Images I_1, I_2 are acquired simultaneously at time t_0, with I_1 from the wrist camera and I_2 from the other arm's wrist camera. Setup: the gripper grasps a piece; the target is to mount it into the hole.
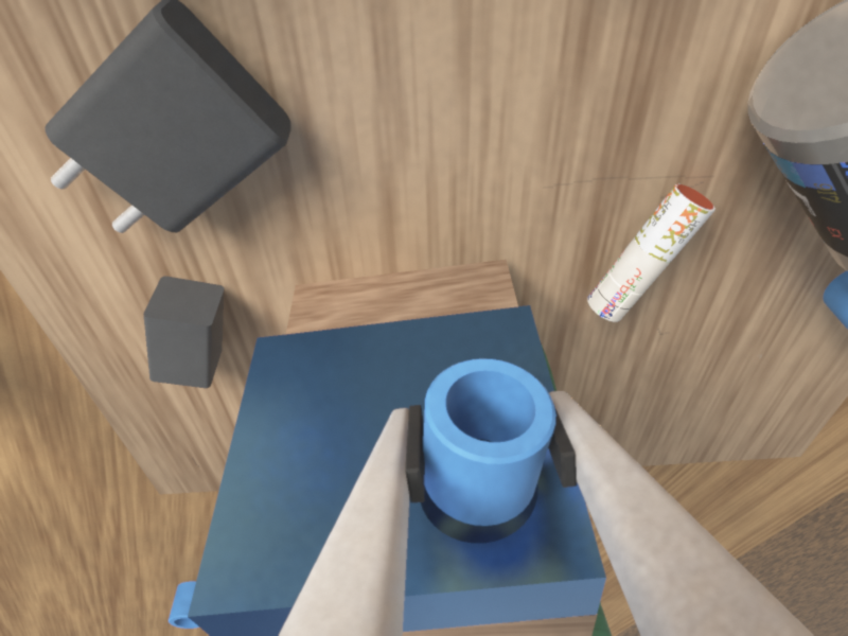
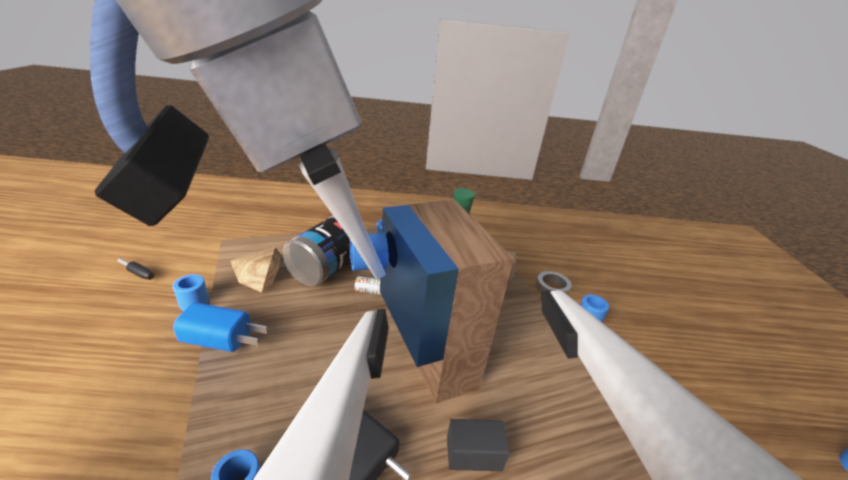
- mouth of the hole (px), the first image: [477, 484]
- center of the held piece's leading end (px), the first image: [478, 471]
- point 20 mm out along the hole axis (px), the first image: [471, 427]
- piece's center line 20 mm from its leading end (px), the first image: [489, 410]
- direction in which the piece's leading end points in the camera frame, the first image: [-0.02, 0.73, 0.68]
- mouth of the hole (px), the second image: [391, 249]
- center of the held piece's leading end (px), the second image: [385, 250]
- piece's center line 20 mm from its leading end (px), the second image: [354, 252]
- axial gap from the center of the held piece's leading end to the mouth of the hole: 4.0 mm
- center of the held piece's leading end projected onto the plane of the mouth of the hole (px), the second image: [390, 249]
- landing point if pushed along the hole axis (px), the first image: [479, 481]
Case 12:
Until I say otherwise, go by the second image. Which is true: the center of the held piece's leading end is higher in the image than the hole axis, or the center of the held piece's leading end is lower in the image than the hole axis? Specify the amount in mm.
lower, 0.2 mm
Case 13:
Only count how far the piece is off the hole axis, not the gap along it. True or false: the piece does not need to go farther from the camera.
True
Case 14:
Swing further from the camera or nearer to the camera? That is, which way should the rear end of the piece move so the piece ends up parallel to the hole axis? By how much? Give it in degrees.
nearer, 7 deg
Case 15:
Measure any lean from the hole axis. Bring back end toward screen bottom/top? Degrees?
Toward screen bottom, 5°
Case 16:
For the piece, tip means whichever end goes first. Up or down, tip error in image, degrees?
Down 5°
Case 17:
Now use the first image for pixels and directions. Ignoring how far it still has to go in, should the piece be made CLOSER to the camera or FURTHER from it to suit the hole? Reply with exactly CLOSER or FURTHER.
CLOSER
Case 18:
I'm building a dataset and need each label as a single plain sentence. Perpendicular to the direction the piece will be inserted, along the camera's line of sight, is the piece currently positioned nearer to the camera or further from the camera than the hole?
It is positioned further from the camera.
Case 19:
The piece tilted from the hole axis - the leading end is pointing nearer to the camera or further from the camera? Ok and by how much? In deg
0 deg
